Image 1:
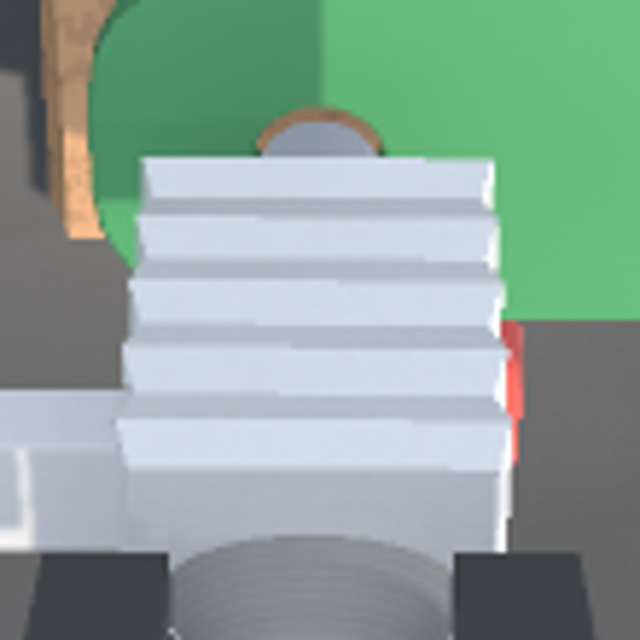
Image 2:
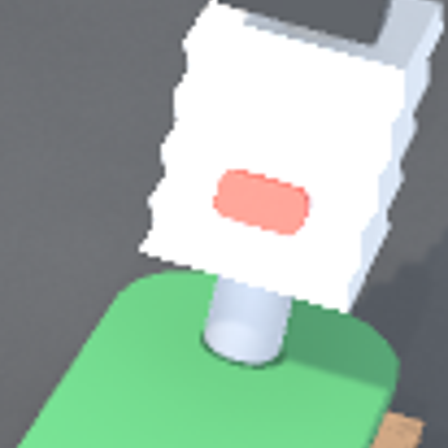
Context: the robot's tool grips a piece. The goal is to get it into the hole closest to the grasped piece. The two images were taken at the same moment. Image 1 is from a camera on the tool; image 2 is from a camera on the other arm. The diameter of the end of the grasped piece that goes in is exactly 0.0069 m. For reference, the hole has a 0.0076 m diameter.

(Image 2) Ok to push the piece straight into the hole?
Yes. It's lined up and straight, so slide it straight in.
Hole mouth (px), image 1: (318, 160)
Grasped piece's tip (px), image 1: (319, 164)
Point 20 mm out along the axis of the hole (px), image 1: (314, 412)
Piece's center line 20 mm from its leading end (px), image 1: (315, 417)
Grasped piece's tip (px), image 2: (241, 344)
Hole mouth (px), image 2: (243, 346)
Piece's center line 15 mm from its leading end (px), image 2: (279, 191)
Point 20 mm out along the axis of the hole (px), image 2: (294, 139)
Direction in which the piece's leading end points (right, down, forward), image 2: [-0.17, 0.80, 0.57]
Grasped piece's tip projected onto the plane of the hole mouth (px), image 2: (241, 345)
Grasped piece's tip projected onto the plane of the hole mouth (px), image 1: (319, 163)
